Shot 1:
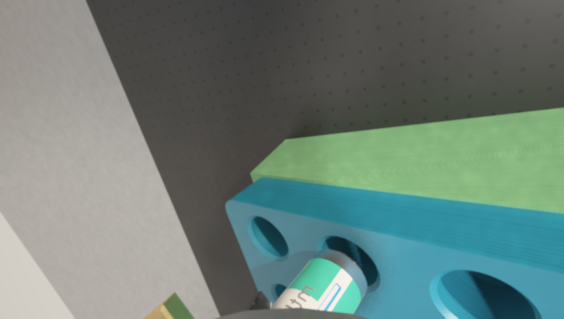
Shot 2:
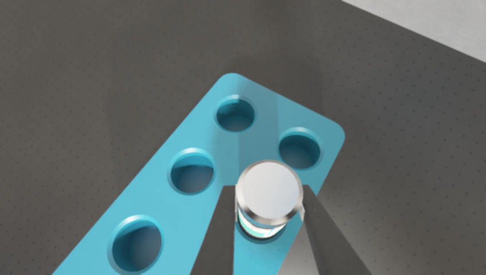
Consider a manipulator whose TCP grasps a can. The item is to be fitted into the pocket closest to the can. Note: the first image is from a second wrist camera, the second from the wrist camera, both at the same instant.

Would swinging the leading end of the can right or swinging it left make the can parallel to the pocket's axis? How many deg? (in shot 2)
0 degrees

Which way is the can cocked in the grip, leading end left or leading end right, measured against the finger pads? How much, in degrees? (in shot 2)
0 degrees
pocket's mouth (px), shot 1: (346, 264)
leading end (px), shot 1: (341, 270)
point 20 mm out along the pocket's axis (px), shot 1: (322, 297)
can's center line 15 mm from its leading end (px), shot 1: (323, 295)
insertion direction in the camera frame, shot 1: [0.62, -0.44, 0.65]
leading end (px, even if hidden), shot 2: (261, 213)
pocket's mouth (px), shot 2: (260, 215)
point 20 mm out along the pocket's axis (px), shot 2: (263, 208)
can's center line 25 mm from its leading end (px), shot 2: (264, 204)
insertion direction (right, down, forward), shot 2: [0.00, 0.45, 0.89]
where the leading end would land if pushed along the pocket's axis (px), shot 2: (261, 215)
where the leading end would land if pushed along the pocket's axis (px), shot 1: (345, 264)

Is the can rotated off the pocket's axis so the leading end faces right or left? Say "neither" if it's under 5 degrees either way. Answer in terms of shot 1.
neither
